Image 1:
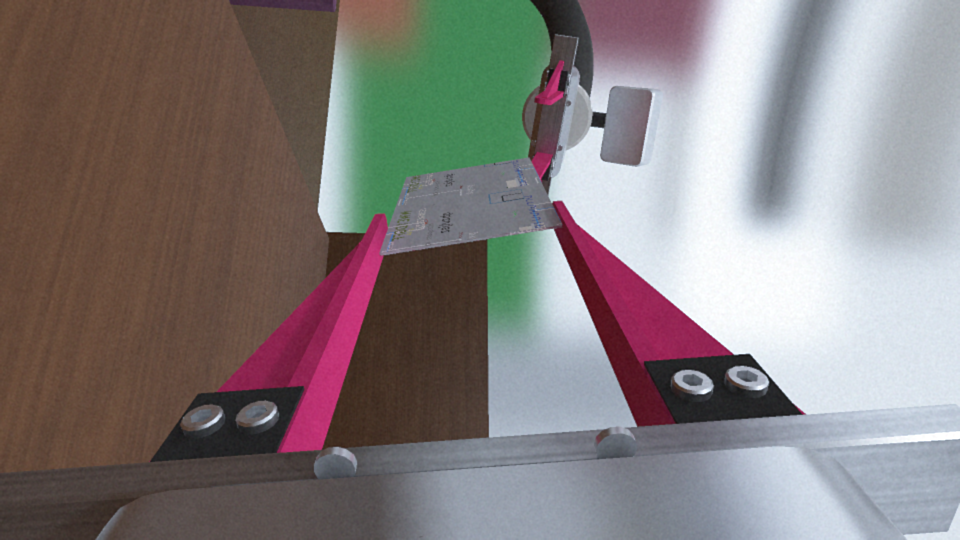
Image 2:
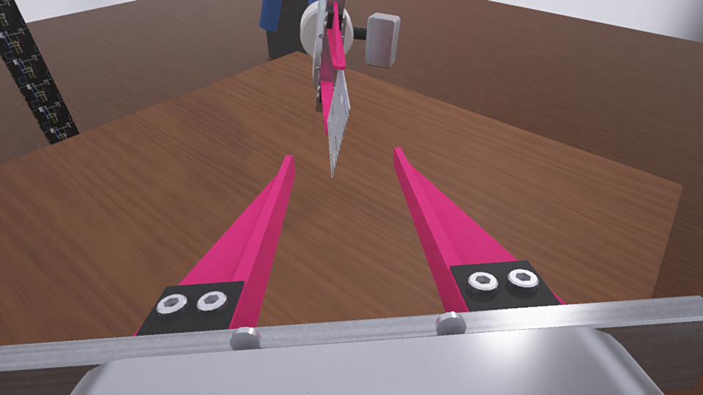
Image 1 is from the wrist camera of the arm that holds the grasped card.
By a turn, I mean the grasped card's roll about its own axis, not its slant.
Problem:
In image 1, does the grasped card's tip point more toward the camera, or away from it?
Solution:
away
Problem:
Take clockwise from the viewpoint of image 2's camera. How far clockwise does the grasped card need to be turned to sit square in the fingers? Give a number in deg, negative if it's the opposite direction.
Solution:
-5
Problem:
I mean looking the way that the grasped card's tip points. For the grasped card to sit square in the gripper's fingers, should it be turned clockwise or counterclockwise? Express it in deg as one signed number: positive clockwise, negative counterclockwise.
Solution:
5
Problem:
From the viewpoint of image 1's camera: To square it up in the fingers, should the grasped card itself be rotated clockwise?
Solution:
yes
